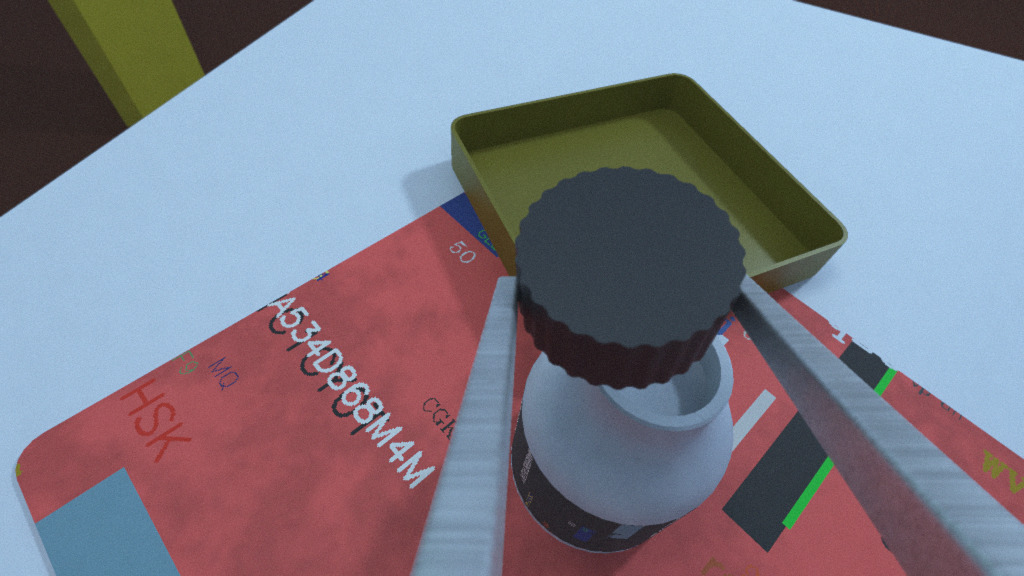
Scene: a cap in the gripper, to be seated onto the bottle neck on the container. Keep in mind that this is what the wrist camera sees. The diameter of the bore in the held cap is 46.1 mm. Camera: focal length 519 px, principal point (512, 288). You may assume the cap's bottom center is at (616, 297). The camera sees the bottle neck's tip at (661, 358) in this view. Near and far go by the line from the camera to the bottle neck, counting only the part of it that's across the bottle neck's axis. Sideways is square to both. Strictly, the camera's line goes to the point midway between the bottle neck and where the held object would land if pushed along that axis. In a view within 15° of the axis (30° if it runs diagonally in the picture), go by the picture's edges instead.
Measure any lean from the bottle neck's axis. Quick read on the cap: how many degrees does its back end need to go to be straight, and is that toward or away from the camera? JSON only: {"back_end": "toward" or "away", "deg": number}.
{"back_end": "away", "deg": 6}
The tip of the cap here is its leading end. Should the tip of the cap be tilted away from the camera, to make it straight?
No
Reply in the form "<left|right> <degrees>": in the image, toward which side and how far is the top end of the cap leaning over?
left 5
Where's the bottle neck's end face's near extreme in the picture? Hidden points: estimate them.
(633, 415)
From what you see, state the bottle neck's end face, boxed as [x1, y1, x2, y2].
[591, 300, 731, 426]
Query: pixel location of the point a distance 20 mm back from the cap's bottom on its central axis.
(626, 250)
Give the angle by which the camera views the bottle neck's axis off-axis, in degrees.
34°
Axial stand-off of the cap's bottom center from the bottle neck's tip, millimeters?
29 mm
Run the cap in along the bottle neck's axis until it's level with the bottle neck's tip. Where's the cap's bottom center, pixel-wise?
(594, 351)
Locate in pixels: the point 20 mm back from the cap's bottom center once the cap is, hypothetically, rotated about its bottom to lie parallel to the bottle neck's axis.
(637, 247)
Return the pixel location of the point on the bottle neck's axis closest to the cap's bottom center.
(695, 306)
